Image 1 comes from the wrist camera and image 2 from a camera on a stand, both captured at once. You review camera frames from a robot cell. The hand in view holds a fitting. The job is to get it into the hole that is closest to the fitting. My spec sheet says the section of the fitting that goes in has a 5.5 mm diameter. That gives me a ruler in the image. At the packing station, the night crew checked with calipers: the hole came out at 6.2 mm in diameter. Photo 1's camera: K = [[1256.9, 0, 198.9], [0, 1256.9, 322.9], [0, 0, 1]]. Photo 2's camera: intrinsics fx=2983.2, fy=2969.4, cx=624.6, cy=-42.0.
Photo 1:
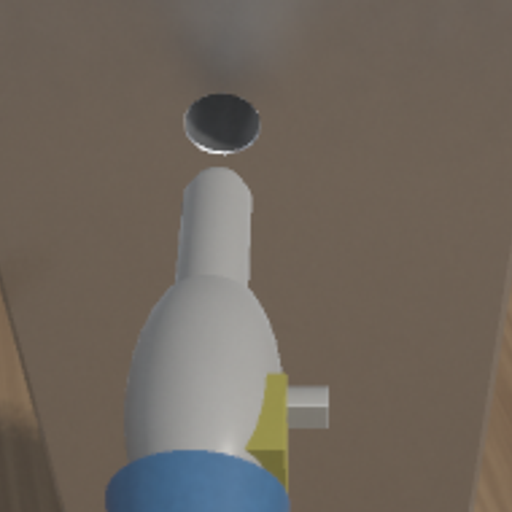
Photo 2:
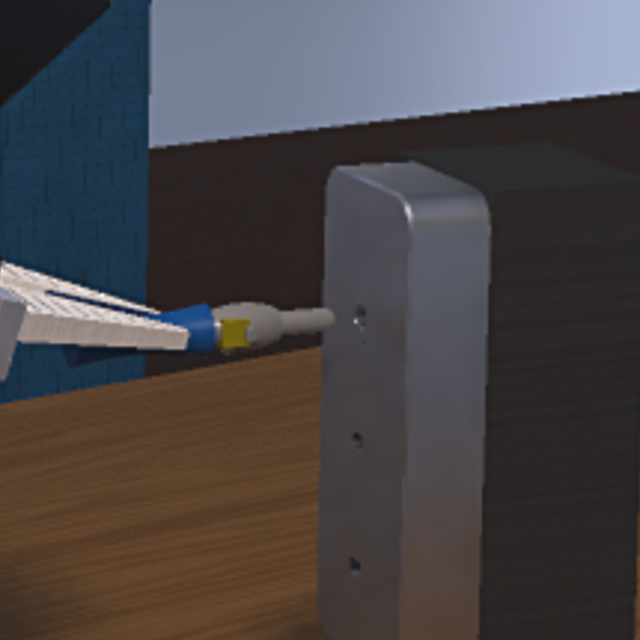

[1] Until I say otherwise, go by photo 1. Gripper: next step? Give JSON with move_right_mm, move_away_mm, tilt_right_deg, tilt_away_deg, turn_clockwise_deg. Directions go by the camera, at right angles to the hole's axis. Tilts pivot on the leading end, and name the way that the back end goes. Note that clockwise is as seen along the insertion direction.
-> {"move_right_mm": 0.0, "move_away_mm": -0.2, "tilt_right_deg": 0, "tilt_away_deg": 0, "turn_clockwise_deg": 0}
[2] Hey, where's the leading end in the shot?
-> (218, 185)
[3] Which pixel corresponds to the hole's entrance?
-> (222, 124)
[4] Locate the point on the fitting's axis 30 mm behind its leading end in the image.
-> (197, 498)
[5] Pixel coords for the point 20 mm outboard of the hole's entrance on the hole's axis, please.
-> (210, 299)
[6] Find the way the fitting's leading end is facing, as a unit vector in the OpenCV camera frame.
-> [0.05, -0.75, 0.66]
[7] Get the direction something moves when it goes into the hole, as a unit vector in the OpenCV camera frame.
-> [0.06, -0.75, 0.66]
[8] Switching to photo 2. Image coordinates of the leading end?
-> (331, 319)
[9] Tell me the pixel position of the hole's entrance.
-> (360, 315)
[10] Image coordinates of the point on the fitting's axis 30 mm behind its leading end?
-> (208, 329)
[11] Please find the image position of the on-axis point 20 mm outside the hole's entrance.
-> (279, 322)
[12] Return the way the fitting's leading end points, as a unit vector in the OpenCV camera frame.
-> [0.88, -0.02, 0.48]
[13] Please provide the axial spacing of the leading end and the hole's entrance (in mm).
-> 7.3 mm
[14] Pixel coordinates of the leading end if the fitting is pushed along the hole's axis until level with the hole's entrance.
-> (360, 316)
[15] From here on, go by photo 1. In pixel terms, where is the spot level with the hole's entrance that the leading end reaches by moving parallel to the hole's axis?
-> (222, 126)
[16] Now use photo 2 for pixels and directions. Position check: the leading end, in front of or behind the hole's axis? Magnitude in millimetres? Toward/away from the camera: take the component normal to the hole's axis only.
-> 0.0 mm
